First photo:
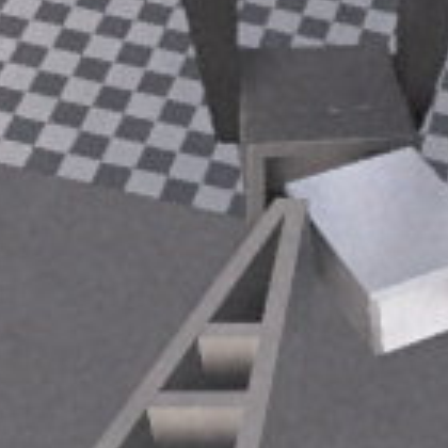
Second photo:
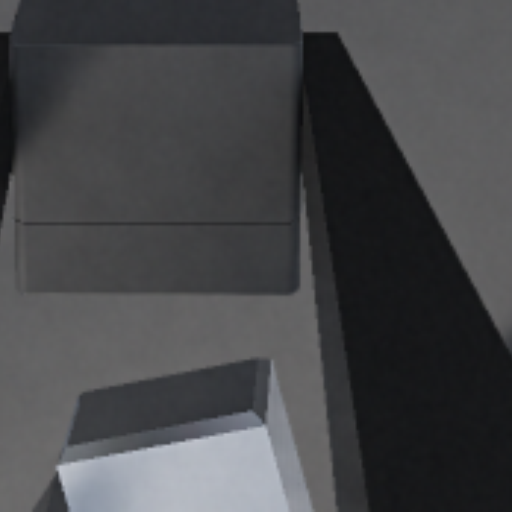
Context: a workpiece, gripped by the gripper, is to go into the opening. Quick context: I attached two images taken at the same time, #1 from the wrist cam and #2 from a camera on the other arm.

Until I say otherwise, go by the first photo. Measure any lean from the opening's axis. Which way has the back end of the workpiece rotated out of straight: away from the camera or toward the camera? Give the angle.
Toward the camera, 5°
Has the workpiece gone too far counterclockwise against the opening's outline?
Yes
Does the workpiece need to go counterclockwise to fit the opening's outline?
No
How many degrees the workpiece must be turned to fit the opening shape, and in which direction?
5° clockwise
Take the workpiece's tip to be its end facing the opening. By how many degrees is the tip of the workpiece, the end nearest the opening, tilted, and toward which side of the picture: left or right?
16° to the left
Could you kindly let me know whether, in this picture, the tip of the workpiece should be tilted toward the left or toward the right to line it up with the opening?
The tip should be tilted toward the right.
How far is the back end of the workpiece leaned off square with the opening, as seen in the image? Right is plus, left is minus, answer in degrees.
16°
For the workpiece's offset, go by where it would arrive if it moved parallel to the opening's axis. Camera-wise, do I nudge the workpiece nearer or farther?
farther
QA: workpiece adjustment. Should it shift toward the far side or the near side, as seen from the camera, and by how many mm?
Far side, 7.3 mm
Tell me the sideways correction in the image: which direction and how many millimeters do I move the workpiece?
Left, 2.1 mm
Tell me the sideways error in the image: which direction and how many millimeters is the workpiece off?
Right, 2.1 mm
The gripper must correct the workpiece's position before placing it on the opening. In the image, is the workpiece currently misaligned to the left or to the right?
To the right
